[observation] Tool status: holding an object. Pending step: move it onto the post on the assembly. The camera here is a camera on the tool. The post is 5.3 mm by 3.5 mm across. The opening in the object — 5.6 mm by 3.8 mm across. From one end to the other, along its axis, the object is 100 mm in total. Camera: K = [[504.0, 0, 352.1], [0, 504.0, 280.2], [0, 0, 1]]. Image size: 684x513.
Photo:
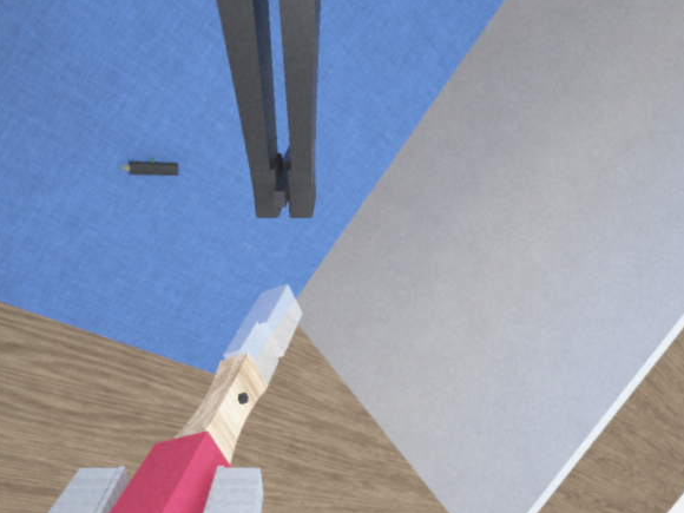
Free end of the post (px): [279, 199]
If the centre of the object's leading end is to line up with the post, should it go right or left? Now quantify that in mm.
11 mm left
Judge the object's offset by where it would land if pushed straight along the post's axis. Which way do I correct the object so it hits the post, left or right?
left
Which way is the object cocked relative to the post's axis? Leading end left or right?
Right
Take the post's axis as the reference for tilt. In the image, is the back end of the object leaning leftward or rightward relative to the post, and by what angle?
Leftward, 8°
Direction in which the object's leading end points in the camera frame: [0.13, -0.44, 0.89]
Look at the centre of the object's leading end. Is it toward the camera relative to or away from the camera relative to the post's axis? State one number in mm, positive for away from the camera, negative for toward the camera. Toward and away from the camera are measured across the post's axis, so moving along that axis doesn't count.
27
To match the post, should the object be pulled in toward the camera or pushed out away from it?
Pulled in
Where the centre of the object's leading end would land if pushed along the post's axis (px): [288, 279]
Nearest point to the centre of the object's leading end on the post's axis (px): [272, 217]
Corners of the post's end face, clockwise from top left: [273, 191], [284, 191], [285, 207], [274, 207]
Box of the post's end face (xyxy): [273, 191, 285, 207]
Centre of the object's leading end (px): [282, 302]
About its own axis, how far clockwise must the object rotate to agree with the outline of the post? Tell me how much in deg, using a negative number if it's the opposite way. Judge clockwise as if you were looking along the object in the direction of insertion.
23
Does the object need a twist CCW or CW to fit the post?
It needs a 23° twist CW.
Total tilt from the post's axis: 8°
